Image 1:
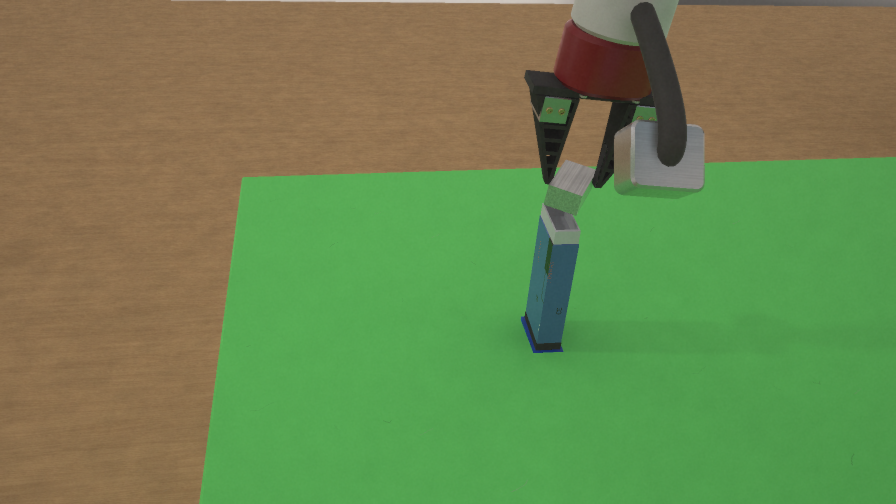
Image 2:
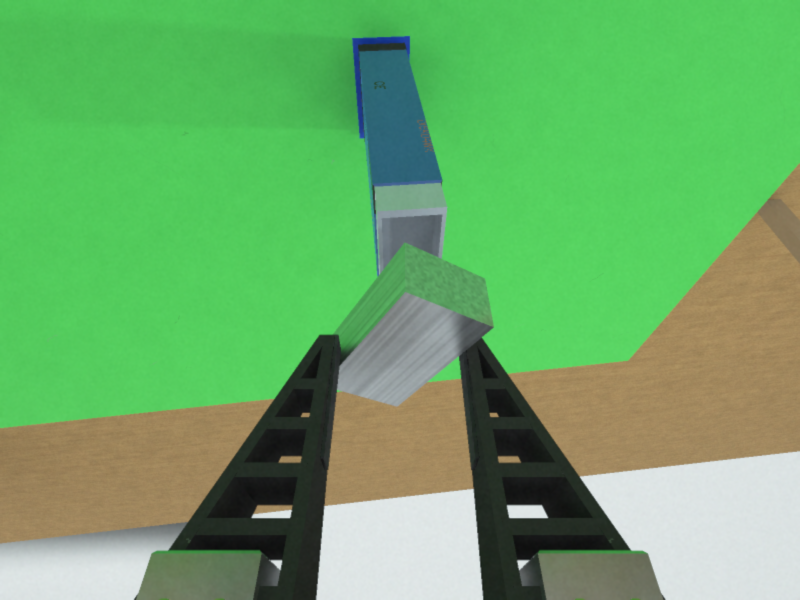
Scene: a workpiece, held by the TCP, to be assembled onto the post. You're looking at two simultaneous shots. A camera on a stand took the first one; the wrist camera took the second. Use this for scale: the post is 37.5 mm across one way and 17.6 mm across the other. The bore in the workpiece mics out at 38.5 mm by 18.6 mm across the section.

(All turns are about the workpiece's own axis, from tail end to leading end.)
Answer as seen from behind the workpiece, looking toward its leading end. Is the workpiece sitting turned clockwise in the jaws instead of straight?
yes
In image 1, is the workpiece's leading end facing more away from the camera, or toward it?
away
